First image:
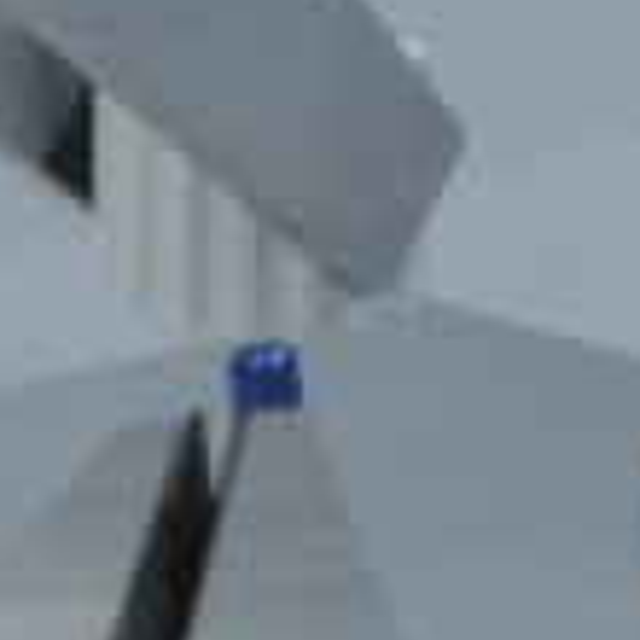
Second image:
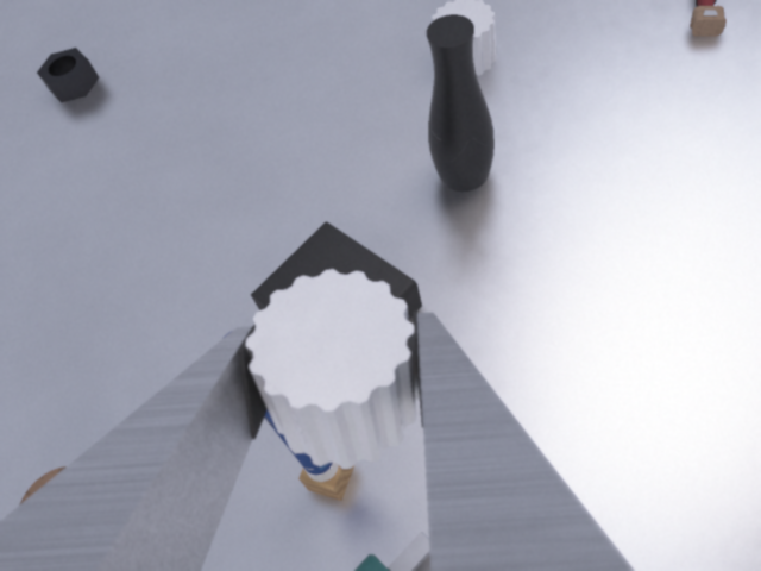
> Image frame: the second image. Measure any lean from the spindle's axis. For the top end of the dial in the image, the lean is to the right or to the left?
right
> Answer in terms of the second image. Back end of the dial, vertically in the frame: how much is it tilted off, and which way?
6°, up
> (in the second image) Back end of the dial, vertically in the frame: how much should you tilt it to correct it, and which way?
6°, down
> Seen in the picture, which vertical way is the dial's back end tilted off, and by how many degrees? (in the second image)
Up, 6°
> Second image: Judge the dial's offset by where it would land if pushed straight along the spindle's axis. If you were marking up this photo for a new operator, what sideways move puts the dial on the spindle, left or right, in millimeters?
Left, 31.2 mm
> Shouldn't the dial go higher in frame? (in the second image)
Yes
